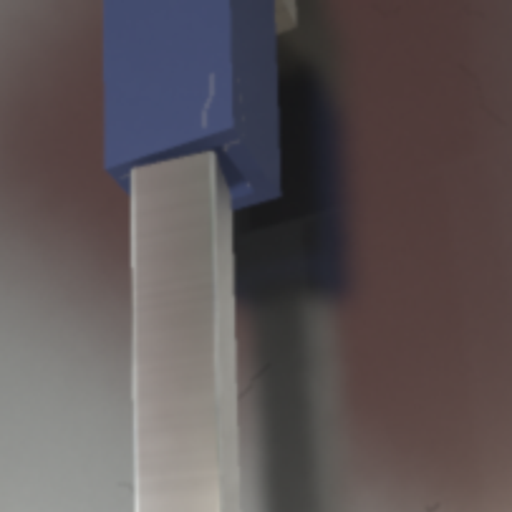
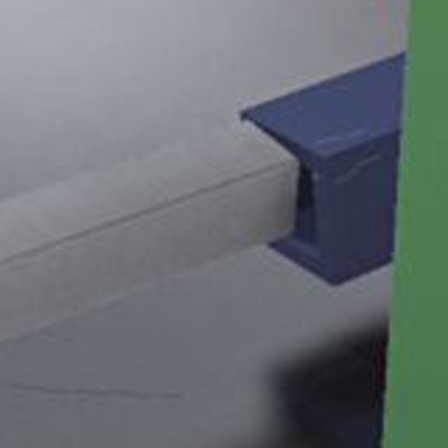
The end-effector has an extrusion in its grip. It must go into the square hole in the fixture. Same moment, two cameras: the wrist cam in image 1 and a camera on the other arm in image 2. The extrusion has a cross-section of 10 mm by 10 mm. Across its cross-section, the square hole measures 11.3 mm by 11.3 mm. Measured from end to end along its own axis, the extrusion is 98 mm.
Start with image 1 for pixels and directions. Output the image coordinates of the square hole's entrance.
(194, 183)
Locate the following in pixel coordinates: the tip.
(182, 184)
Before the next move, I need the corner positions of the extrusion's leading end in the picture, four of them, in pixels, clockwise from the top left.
(129, 169), (214, 150), (232, 199), (153, 215)
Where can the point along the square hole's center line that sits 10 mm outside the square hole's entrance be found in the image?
(196, 260)
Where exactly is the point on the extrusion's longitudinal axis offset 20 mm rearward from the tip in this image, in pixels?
(185, 342)
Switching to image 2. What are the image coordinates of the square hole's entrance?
(286, 198)
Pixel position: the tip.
(269, 176)
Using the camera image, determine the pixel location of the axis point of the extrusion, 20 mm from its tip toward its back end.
(115, 230)
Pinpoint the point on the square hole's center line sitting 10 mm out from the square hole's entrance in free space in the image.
(211, 228)
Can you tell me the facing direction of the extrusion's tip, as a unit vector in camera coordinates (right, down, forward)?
[0.75, -0.29, 0.59]
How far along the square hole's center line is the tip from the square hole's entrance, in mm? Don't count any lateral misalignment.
1.9 mm
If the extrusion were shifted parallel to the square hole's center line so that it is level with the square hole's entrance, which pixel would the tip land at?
(283, 171)
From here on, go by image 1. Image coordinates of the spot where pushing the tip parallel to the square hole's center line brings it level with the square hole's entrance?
(181, 170)
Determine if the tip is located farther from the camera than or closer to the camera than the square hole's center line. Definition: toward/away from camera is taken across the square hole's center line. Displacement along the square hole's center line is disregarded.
closer
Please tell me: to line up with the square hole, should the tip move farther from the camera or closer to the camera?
farther
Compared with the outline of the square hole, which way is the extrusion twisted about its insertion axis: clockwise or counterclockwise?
It's twisted clockwise.
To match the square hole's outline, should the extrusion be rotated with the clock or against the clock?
against
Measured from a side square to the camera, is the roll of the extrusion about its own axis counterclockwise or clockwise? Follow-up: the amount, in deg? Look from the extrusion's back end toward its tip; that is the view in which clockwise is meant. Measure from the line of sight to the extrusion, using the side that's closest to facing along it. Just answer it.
13.8° counterclockwise
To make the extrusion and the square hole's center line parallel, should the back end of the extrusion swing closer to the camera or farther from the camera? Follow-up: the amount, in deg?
2.8° farther
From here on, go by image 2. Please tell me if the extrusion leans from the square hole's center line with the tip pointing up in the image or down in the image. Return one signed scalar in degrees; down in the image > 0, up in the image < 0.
1.5
